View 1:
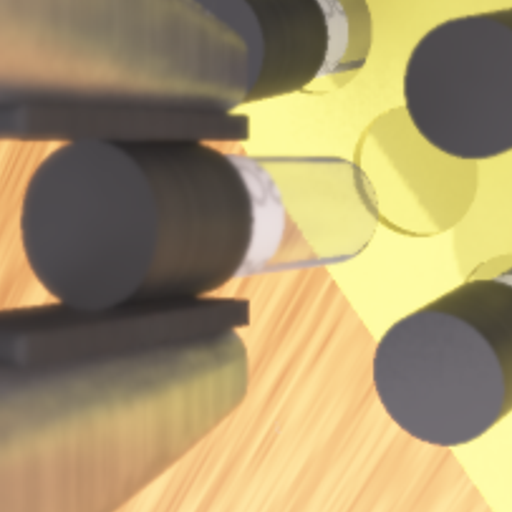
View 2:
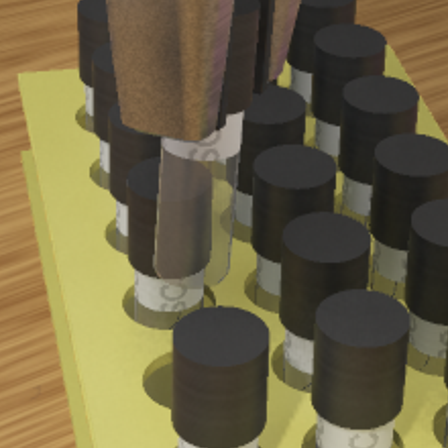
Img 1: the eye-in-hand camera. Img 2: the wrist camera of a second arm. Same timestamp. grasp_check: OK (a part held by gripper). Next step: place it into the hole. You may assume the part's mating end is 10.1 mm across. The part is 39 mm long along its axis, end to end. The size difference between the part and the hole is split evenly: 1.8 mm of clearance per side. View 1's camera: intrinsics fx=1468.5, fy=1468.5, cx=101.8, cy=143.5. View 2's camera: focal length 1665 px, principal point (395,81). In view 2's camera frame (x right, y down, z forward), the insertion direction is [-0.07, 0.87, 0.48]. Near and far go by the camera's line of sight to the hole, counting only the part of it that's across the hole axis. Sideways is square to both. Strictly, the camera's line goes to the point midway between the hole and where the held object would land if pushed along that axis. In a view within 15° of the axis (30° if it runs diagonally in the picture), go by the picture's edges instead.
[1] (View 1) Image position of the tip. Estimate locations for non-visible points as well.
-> (332,209)
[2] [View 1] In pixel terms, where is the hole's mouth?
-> (413,171)
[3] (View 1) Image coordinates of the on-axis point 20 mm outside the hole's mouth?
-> (326,204)
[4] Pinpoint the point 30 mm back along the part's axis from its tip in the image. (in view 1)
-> (153,220)
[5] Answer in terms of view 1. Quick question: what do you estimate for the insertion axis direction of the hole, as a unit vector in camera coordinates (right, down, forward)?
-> [0.57, -0.14, 0.81]
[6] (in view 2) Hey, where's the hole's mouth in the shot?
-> (191,379)
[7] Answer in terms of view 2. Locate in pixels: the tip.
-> (191,272)
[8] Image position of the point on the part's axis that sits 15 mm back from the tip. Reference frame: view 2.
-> (199,170)
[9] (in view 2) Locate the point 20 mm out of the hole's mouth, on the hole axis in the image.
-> (193,262)
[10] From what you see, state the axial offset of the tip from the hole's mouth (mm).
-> 18.8 mm
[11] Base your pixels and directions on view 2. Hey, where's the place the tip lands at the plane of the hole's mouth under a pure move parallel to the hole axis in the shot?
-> (189,382)
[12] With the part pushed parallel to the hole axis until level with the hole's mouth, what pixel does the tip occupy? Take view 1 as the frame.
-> (414,178)
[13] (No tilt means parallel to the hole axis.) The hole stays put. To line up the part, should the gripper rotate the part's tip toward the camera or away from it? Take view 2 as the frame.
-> Rotate the tip 8° away from the camera.
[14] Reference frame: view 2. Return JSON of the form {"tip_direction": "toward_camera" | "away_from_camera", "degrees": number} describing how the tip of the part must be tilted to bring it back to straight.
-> {"tip_direction": "away_from_camera", "degrees": 8}
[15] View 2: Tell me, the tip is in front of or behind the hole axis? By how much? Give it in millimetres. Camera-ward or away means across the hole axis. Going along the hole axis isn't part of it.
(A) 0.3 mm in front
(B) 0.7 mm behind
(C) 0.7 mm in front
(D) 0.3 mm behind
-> C
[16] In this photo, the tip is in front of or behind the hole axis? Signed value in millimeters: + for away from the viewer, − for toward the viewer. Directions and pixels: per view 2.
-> -0.7
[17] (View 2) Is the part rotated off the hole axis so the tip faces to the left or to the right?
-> left
